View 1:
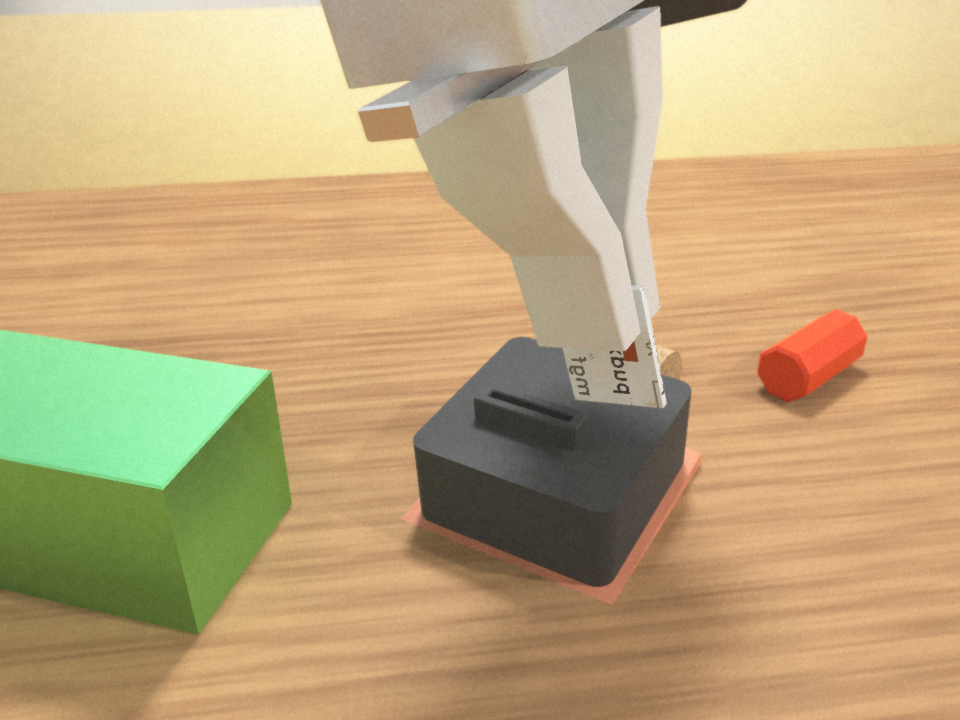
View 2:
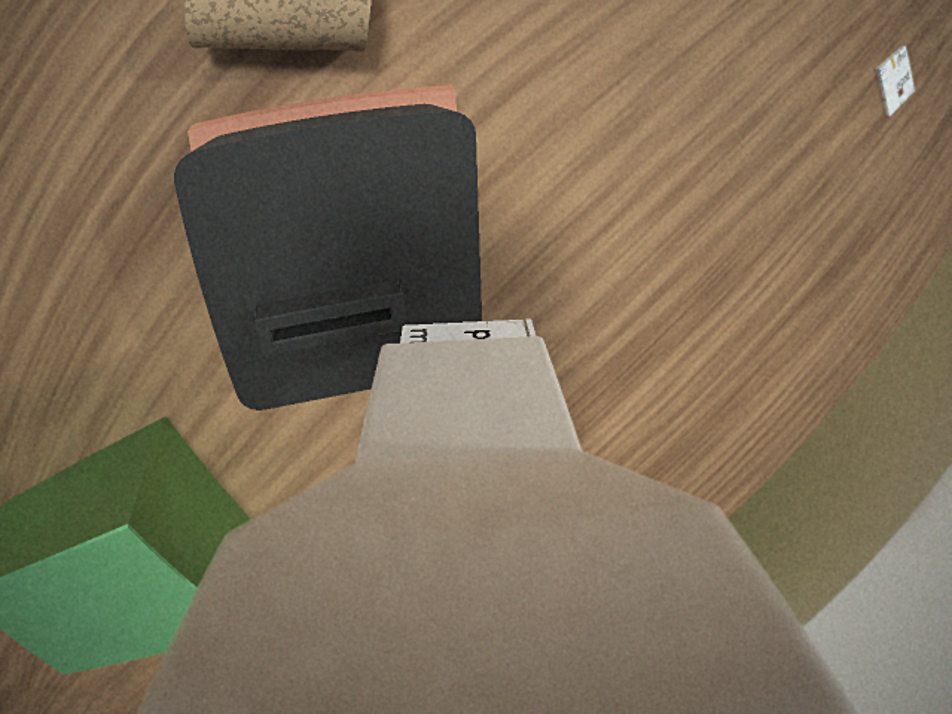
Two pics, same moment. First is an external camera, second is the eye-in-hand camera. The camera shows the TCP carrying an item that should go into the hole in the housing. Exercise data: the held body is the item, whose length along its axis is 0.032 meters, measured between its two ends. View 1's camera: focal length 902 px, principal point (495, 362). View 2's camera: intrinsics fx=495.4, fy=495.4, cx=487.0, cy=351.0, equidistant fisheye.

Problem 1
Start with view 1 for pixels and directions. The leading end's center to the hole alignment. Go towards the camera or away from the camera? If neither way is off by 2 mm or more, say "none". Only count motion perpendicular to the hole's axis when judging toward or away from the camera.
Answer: Away
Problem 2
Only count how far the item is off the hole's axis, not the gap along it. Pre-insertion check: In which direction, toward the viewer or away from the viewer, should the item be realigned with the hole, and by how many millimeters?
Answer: Away from the viewer, 10.9 mm
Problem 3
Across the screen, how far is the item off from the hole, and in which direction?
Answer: 22.8 mm to the right
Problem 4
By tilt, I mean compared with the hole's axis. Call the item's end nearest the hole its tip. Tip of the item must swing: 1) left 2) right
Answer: 1
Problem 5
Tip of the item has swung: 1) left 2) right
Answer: 2
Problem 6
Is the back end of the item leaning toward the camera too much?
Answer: No
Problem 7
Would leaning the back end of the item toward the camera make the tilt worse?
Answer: No
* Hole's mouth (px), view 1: (530, 405)
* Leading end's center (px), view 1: (619, 402)
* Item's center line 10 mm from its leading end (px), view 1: (612, 367)
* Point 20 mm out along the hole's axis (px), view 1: (528, 342)
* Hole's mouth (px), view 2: (331, 325)
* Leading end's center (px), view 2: (467, 326)
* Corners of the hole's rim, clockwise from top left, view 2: (270, 331), (390, 309), (391, 320), (273, 342)
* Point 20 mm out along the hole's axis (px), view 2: (335, 383)
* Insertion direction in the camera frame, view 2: [-0.30, -0.51, 0.80]
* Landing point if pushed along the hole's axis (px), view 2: (454, 303)
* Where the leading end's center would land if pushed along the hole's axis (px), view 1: (618, 433)
